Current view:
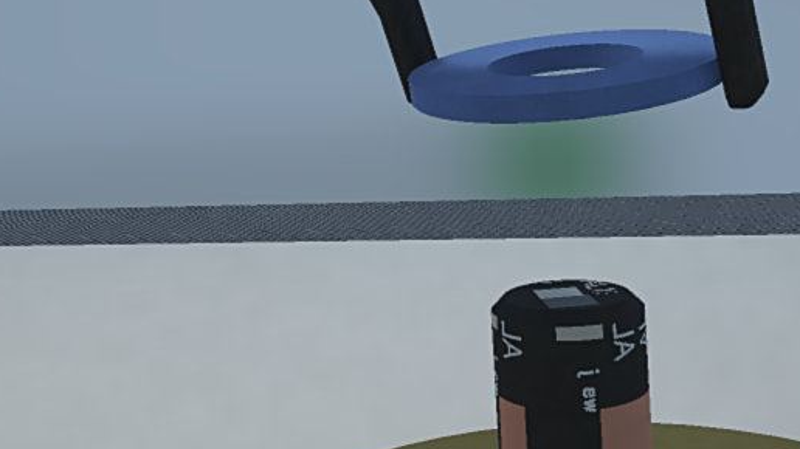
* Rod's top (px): (566, 294)
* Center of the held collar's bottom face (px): (567, 84)
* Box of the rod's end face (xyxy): [503, 279, 630, 310]
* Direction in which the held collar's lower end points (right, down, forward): [0.12, 0.98, 0.15]

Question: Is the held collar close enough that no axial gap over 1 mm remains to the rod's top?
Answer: No
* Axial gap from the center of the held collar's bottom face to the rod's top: 32.5 mm
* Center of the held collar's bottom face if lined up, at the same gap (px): (555, 86)
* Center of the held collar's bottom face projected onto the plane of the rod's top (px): (578, 289)

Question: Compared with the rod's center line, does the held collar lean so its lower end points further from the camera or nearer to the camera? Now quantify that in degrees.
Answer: Further, 7 degrees

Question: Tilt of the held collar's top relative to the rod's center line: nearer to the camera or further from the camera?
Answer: Nearer

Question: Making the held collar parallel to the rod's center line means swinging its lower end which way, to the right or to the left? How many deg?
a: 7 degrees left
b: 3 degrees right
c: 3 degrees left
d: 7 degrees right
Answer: c
